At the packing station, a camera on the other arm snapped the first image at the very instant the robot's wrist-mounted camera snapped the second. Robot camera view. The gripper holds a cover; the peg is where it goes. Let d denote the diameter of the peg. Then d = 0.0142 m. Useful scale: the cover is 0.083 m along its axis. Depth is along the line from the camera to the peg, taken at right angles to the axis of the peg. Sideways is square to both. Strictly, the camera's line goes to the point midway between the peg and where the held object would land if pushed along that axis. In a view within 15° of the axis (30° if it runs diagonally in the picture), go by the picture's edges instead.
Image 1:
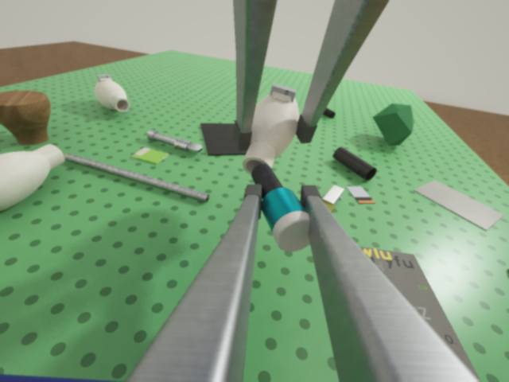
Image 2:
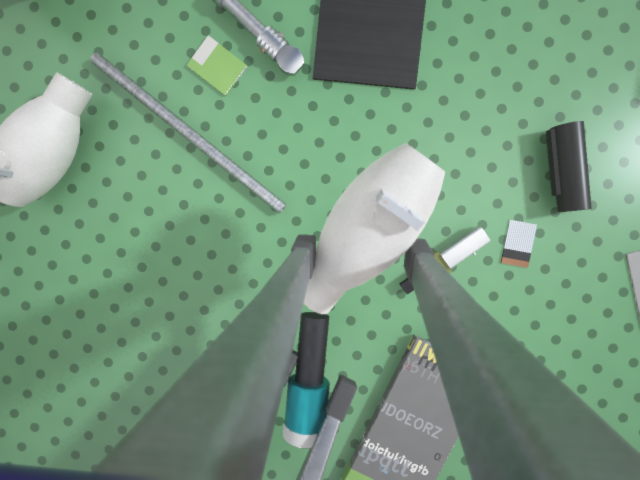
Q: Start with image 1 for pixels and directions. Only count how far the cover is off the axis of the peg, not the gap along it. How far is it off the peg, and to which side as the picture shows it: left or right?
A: 1.4 mm to the left
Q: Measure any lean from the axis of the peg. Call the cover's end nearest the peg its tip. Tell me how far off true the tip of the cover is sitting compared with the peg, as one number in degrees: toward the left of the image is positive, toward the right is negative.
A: 36°
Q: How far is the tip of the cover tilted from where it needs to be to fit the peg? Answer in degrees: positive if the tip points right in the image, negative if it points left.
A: -36°
